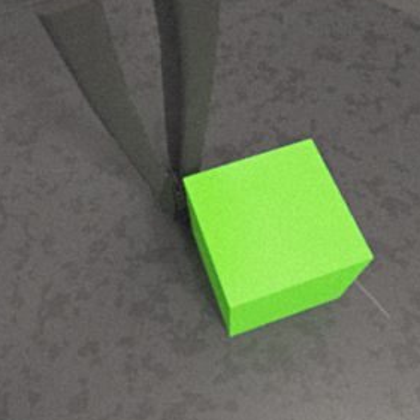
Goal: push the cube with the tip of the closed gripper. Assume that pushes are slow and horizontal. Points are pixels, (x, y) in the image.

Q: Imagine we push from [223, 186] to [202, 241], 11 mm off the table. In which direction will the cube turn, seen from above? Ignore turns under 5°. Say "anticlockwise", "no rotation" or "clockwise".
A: anticlockwise

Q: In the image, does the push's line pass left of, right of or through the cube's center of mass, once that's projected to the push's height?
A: Left of it

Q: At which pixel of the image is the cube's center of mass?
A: [268, 243]

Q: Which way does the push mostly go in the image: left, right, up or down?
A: down
